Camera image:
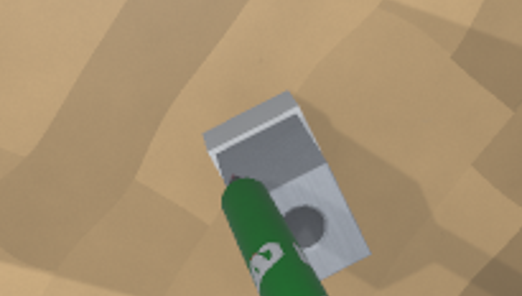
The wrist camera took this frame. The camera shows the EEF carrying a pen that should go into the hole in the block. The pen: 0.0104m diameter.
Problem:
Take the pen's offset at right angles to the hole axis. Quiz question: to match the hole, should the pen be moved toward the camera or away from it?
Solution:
Away from it

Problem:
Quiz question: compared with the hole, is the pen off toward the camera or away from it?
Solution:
Toward it

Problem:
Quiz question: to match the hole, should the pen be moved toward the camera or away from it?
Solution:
Away from it

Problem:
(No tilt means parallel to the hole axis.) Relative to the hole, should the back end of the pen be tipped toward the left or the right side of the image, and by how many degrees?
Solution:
Toward the left side, 3 degrees

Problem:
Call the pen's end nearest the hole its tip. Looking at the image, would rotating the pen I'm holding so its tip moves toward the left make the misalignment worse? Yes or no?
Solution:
Yes

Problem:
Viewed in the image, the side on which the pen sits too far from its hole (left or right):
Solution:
Left
